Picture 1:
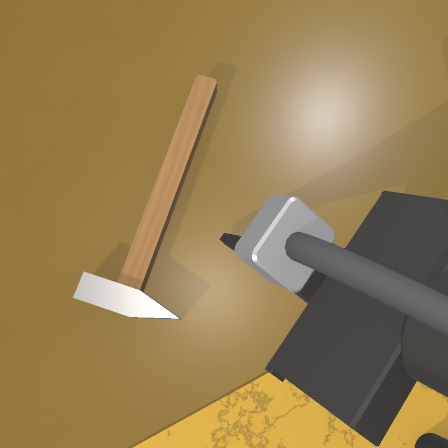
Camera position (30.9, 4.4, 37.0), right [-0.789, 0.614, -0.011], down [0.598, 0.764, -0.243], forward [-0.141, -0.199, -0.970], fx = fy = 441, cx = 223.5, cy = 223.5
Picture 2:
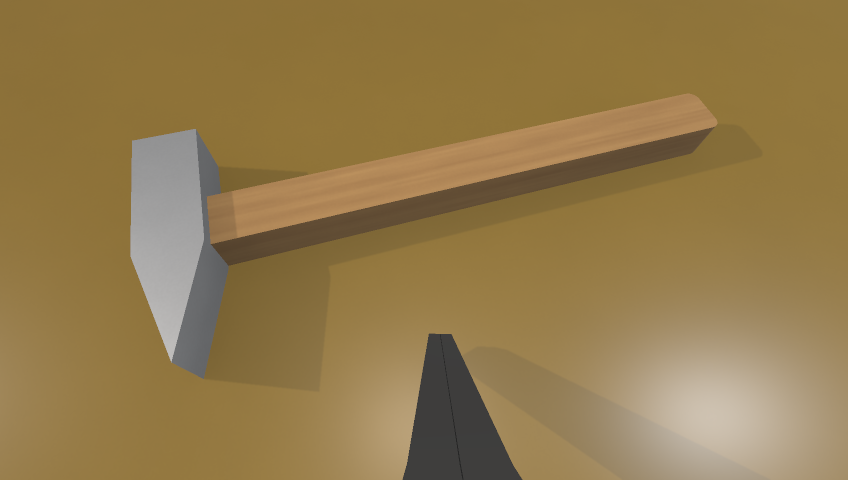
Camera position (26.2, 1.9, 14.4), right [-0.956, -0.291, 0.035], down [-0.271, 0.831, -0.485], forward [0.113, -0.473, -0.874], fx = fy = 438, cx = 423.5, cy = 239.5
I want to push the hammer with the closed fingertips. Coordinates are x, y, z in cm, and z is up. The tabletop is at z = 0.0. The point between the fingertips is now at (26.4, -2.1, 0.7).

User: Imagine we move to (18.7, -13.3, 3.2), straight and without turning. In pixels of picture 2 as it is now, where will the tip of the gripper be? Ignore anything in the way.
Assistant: (727, 98)

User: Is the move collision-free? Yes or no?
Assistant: Yes

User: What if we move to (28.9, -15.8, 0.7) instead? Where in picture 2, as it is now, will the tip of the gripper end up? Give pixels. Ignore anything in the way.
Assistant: (467, 53)
